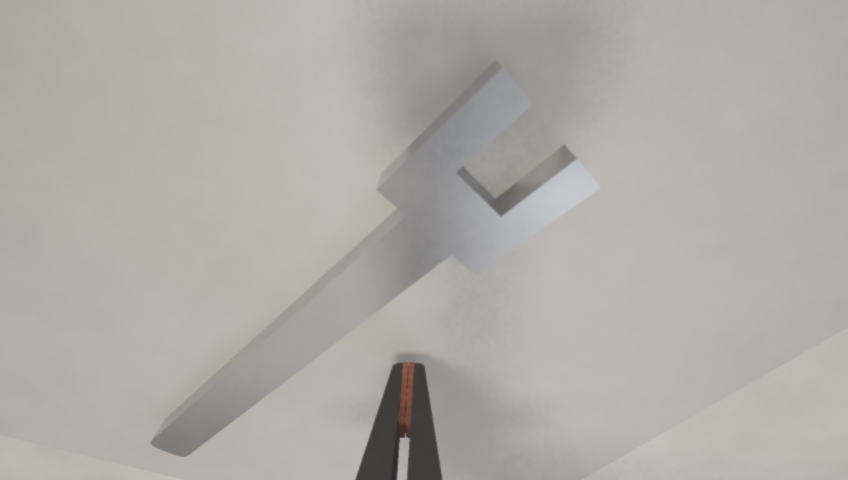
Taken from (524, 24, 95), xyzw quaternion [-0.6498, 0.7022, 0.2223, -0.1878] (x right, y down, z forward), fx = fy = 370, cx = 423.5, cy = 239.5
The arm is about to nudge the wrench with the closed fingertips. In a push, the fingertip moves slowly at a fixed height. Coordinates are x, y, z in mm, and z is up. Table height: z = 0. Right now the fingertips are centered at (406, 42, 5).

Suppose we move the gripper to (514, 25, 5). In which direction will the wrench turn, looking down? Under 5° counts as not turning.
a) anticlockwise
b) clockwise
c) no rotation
a

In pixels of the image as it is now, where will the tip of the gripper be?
(433, 45)

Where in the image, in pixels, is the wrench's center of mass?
(315, 321)

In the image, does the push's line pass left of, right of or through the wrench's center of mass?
Right of it
